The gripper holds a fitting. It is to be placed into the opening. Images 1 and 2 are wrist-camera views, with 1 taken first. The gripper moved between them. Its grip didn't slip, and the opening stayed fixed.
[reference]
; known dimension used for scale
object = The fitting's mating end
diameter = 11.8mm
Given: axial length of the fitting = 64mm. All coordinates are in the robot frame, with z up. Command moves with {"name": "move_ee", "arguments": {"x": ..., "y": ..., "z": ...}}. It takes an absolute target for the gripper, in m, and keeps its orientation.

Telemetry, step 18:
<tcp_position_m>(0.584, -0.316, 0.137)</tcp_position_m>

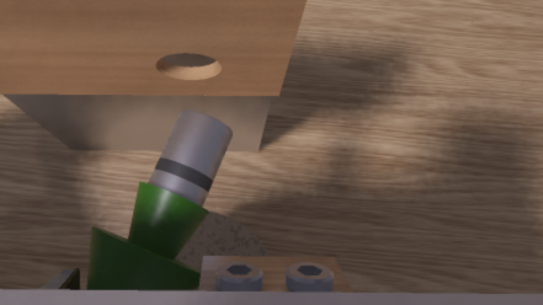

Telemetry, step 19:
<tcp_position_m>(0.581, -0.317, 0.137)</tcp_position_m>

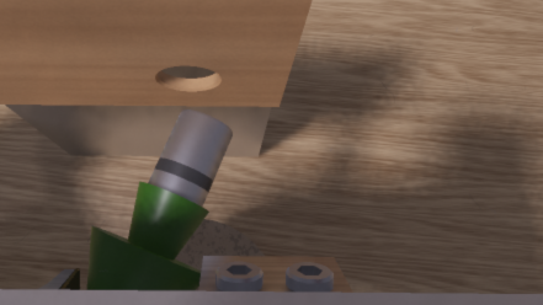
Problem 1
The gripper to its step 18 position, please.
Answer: {"name": "move_ee", "arguments": {"x": 0.584, "y": -0.316, "z": 0.137}}
